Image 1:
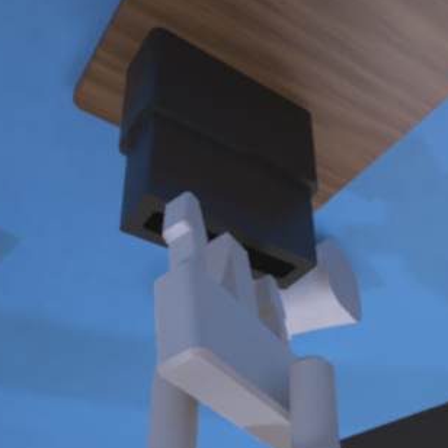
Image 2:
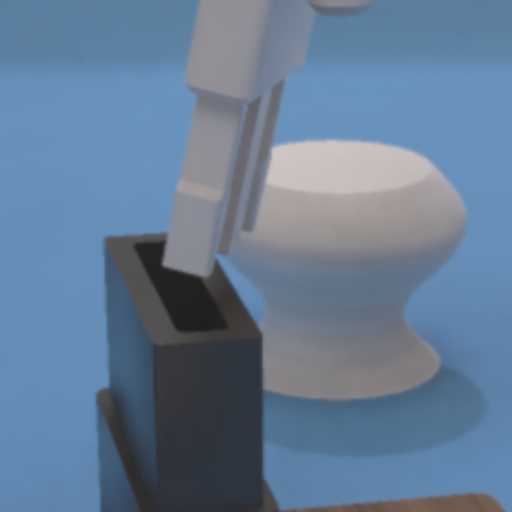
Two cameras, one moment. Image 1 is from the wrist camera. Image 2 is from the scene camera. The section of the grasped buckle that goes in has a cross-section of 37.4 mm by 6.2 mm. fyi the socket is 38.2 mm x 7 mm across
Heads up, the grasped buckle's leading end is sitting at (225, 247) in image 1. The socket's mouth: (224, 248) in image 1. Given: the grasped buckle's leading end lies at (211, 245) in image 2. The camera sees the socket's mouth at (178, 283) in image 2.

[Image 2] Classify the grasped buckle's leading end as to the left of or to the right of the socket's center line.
Right
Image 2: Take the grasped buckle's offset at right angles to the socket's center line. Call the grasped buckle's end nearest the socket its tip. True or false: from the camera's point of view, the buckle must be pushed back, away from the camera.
False
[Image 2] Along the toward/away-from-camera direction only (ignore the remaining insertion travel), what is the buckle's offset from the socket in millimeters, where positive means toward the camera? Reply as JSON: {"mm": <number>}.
{"mm": -3.7}
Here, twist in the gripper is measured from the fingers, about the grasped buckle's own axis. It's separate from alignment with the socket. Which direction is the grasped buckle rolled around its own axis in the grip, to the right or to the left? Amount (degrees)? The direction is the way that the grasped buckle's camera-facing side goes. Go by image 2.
Right, 32°
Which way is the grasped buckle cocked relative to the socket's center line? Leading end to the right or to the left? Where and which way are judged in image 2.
Left
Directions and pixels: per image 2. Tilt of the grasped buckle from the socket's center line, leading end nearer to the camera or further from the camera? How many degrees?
Nearer, 4°
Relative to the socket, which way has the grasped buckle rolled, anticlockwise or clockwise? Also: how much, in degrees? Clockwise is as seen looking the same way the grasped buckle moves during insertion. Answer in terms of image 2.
Clockwise, 23°
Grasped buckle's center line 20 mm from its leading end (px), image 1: (235, 315)
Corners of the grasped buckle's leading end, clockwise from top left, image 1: (164, 206), (188, 190), (277, 282), (255, 294)
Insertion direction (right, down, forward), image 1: [-0.05, -0.88, 0.47]
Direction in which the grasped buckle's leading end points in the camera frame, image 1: [-0.16, -0.76, 0.63]
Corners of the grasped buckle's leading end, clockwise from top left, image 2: (161, 265), (214, 217), (255, 228), (207, 277)
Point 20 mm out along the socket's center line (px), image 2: (175, 138)
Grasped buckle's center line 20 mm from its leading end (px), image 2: (241, 101)
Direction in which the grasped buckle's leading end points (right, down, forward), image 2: [-0.22, 0.90, 0.38]
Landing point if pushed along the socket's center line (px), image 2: (211, 274)
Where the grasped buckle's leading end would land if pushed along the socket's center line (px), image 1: (225, 232)
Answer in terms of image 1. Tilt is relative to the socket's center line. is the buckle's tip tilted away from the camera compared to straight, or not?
yes
